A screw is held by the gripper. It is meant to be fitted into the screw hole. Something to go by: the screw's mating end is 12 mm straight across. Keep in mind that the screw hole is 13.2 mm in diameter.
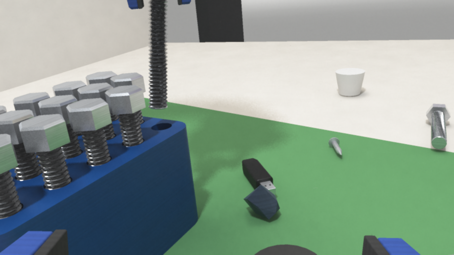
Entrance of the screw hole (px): (161, 126)
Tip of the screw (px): (158, 107)
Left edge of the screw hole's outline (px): (151, 128)
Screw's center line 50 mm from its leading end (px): (158, 25)
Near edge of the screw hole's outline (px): (162, 130)
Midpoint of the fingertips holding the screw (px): (160, 6)
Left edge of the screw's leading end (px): (148, 107)
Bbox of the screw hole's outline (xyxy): [151, 122, 171, 130]
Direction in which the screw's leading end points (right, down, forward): [-0.04, 0.97, 0.25]
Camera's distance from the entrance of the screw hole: 25.6 cm
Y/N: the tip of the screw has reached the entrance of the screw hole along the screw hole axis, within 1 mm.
No
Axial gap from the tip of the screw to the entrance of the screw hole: 13.1 mm
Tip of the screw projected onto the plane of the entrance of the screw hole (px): (161, 127)
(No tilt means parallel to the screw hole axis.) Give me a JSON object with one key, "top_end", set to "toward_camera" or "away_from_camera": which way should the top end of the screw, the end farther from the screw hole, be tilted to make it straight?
{"top_end": "toward_camera"}
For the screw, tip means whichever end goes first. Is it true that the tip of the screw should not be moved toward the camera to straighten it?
Yes
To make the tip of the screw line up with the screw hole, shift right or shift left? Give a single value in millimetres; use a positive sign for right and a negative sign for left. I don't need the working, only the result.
0.3
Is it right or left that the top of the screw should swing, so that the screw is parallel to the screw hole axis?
Left
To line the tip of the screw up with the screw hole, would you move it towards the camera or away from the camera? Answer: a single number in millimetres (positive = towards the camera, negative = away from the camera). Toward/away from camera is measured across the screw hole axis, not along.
-0.8
